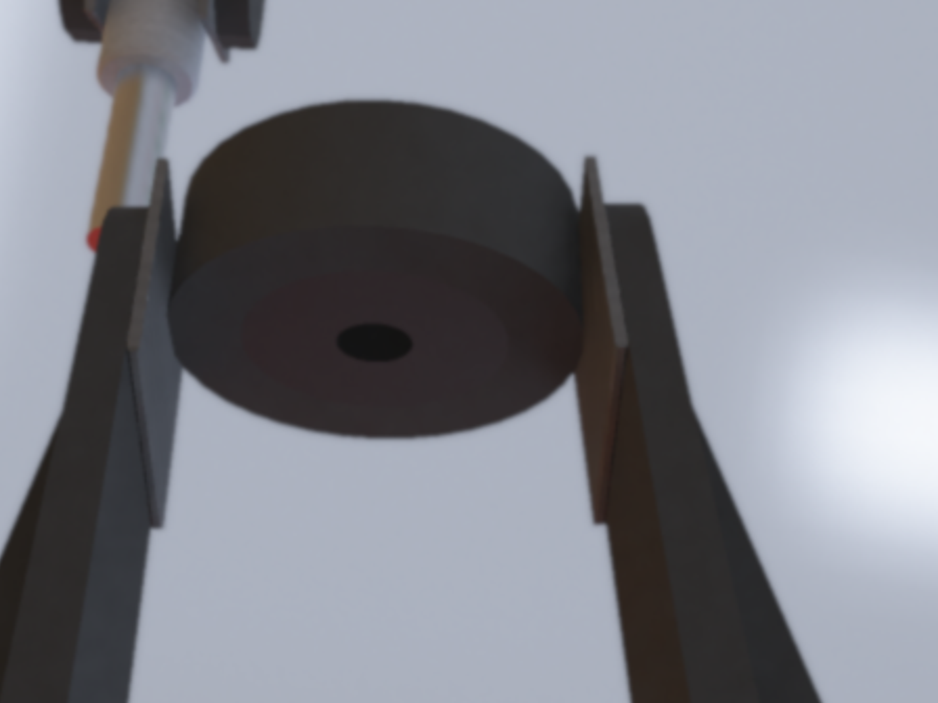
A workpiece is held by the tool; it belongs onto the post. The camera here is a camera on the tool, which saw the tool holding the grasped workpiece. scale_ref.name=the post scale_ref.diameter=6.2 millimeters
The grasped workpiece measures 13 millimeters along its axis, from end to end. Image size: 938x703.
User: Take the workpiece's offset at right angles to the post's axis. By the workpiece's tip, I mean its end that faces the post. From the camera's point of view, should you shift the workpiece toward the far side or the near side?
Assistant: The far side
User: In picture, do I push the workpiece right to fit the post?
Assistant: No
